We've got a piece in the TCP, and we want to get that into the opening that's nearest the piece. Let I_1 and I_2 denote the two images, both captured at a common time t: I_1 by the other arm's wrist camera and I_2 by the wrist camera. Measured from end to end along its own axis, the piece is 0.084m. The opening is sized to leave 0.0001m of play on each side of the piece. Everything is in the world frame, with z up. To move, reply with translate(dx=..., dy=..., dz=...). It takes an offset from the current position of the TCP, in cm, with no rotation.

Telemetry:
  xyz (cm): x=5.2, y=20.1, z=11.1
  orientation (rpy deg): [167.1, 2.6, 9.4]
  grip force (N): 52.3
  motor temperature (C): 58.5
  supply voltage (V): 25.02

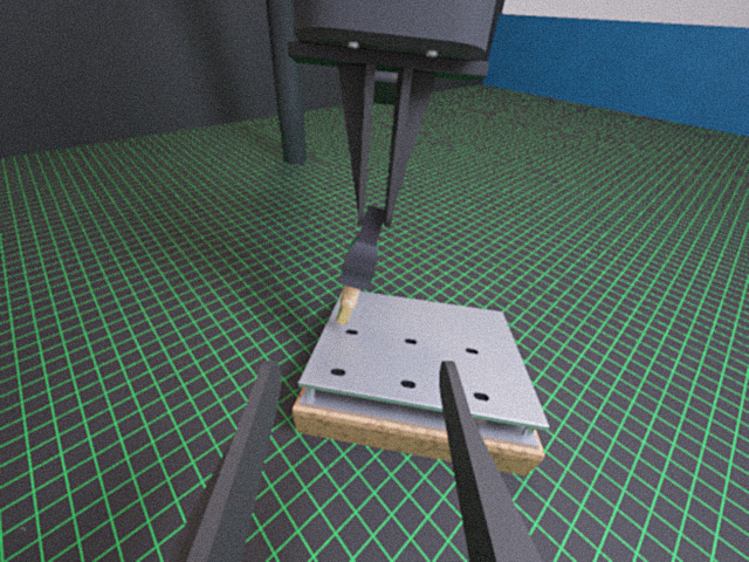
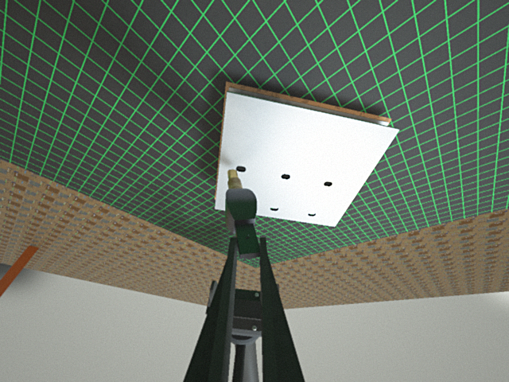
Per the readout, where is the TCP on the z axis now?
11.1 cm

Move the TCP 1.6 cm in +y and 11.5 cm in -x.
translate(dx=-11.5, dy=1.6, dz=0.0)
